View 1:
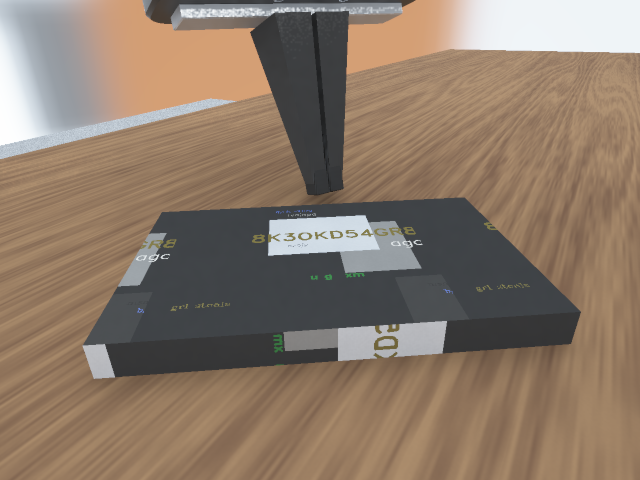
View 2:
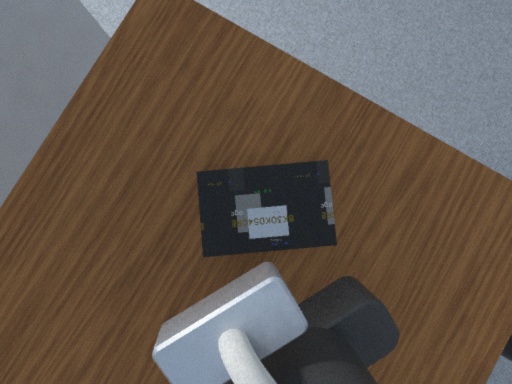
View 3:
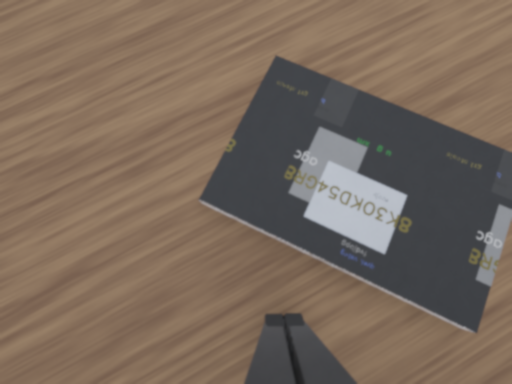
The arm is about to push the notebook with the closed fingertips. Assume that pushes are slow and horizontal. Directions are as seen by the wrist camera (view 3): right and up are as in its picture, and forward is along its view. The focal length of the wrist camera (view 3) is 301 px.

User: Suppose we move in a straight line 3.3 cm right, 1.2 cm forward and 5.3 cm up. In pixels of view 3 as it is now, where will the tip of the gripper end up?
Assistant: (346, 207)

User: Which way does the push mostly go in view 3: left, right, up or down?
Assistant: up

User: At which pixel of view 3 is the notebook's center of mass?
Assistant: (361, 182)

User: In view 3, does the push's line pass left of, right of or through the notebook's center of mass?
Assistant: Through it

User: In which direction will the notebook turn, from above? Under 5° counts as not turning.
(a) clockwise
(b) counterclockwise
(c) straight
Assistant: c

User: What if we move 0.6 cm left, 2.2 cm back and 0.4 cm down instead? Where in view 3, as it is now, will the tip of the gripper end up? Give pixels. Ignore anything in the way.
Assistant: (272, 360)

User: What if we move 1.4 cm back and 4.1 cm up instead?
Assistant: (286, 240)
